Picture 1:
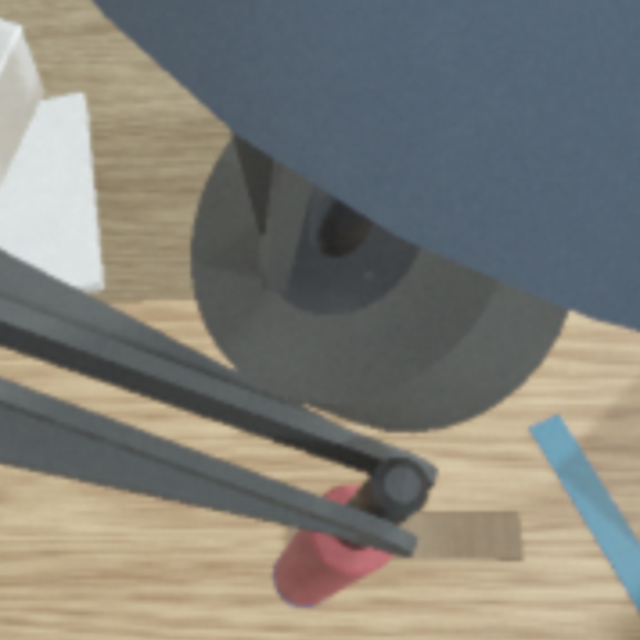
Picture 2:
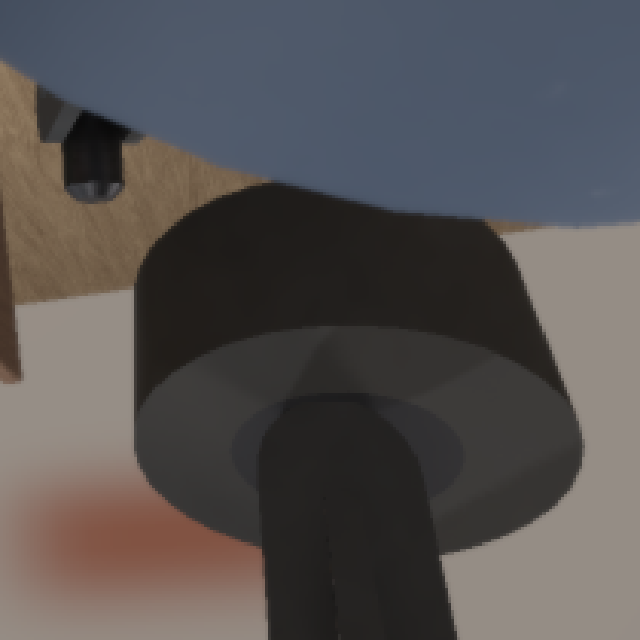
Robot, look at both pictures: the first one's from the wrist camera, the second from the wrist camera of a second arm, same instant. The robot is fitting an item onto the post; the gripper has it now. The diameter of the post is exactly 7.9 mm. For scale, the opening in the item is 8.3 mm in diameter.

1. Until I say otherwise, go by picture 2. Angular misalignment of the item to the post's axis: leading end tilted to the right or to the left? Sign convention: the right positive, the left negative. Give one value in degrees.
1
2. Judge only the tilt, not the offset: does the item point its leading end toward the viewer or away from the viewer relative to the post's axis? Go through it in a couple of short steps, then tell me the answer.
If it were straight, the item would be seen about 85° from end-on
It's seen about 50° from end-on
Its rear end leans 85 - 50 = 35° toward the viewer, so its leading end points away from the viewer
Answer: Away
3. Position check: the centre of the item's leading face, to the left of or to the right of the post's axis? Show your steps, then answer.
Leading end at [316, 300], post at [94, 199]
Gap along the axis ≈ 13.7 mm
Pushed straight on, it lands at [301, 187]
Its miss has a component of 206.6 px to the right
Scale that way ≈ 8.21 px/mm
Offset = 206.6 / 8.21 = 25.2 mm
Answer: Right
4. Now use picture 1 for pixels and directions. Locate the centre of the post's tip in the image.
[402, 484]
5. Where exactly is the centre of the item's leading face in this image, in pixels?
[416, 271]
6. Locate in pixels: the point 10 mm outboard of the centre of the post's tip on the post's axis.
[415, 472]
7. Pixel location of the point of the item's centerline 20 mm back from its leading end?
[342, 224]
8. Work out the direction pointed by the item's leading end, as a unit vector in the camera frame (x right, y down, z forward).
[0.58, 0.31, 0.75]
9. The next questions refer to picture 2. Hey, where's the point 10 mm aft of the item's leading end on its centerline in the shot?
[328, 370]
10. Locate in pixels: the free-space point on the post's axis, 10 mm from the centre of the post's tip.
[99, 277]
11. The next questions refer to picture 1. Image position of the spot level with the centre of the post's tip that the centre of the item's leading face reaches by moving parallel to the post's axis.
[398, 303]
